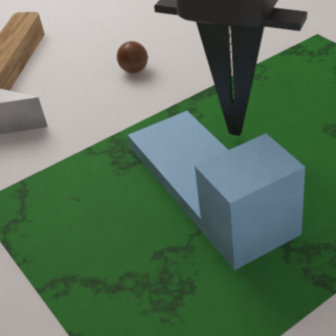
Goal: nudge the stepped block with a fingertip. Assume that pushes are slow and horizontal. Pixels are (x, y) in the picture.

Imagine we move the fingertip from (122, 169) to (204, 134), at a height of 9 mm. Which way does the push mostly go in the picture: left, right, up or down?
right

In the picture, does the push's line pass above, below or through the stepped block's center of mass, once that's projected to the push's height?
Above it

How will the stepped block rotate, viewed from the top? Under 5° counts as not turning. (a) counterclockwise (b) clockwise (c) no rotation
b
